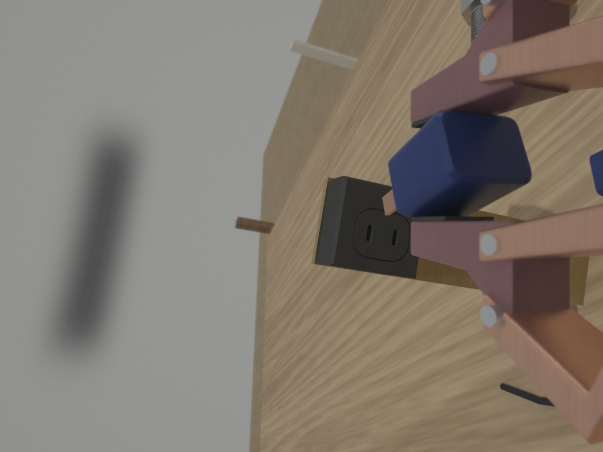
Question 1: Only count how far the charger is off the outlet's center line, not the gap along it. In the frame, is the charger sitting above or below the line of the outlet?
Above
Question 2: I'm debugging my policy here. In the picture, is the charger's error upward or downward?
Upward
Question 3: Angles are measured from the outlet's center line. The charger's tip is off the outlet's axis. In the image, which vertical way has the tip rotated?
Down
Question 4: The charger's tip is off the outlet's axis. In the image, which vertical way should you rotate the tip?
Up
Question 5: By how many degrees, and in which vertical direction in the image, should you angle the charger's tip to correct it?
19° up
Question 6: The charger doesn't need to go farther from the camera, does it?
Yes, it does.
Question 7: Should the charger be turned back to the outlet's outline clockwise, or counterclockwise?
clockwise
